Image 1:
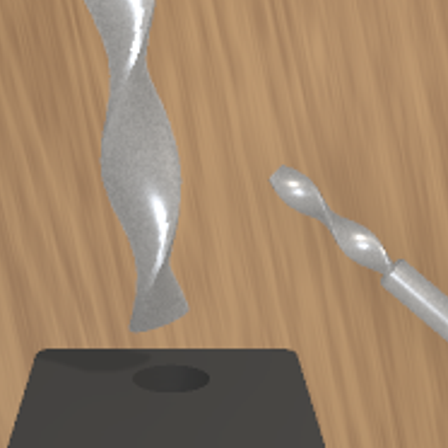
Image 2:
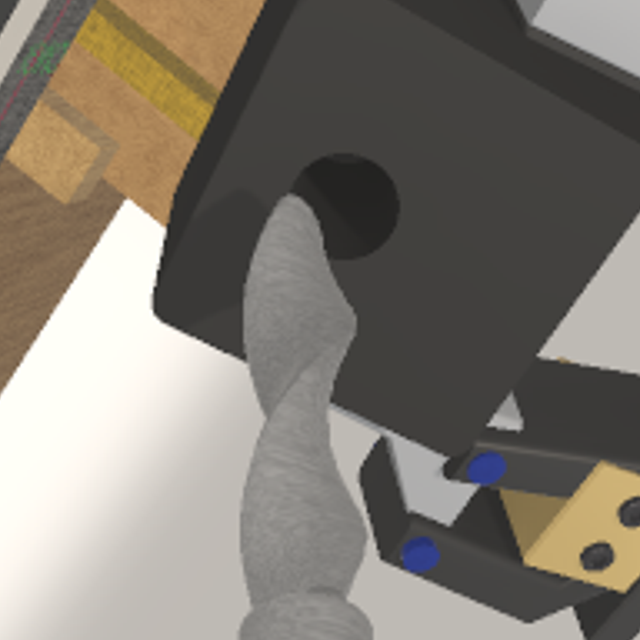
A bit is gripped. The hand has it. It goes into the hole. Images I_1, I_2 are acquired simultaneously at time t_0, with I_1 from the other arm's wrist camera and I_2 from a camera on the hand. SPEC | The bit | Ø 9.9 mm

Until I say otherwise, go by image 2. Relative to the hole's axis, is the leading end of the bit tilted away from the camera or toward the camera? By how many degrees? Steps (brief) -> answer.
If it were straight, the bit would be seen about 28° from end-on
It's seen about 36° from end-on
Its tail end leans 36 - 28 = 8° away from the camera, so its leading end points toward the camera
Answer: 8 degrees toward
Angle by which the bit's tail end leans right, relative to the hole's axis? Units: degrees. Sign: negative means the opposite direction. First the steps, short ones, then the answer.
Leading end at [298, 241]
30 mm back along its center line: [303, 481]
If it were straight, that would be at [281, 434]
The difference has a component of 24.1 px right
At about 12.91 px/mm, that's 24.1 / 12.91 = 1.9 mm
Its tail end leans asin(1.9 / 30) = 4° that way, so its leading end points left
Answer: 4
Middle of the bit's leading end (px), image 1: [159, 318]
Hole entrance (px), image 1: [171, 378]
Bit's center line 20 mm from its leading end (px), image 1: [140, 169]
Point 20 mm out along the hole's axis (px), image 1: [171, 227]
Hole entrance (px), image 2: [343, 208]
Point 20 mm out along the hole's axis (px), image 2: [338, 320]
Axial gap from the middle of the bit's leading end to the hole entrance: 7.1 mm
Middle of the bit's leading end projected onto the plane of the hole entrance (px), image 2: [301, 204]
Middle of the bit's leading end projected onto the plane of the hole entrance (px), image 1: [159, 369]
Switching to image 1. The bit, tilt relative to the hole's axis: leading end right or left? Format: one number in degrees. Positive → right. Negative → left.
6
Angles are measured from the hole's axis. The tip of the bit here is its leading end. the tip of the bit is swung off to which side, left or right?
right
